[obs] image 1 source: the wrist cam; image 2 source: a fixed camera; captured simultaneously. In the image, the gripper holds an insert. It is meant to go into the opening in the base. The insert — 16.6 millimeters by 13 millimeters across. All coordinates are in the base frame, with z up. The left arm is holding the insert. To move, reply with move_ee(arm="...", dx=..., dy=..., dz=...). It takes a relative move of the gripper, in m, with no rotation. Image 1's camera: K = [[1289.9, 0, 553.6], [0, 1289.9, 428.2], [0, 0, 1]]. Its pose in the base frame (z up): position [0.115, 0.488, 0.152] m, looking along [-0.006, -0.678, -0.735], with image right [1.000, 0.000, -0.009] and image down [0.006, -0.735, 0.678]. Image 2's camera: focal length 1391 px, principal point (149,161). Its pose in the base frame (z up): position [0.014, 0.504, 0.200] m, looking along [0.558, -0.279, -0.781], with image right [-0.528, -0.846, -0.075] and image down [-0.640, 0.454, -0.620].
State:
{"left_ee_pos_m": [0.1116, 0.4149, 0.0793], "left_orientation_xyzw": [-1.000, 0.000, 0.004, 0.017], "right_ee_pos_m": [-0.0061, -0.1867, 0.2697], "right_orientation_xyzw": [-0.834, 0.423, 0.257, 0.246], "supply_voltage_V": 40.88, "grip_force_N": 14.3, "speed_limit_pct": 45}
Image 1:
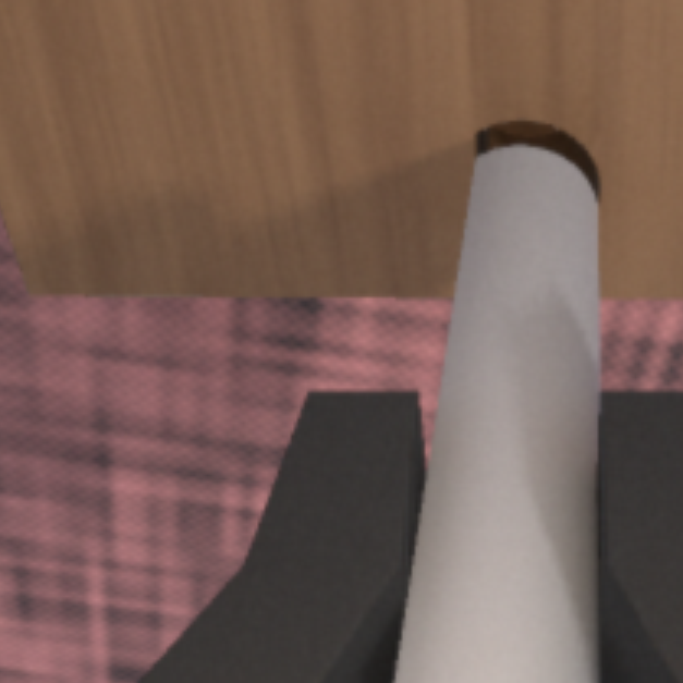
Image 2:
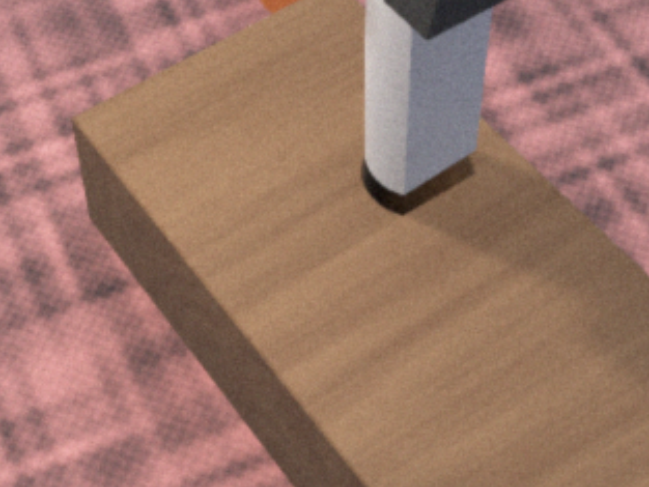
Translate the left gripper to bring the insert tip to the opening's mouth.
move_ee(arm="left", dx=0.0000, dy=-0.0001, dz=-0.0052)
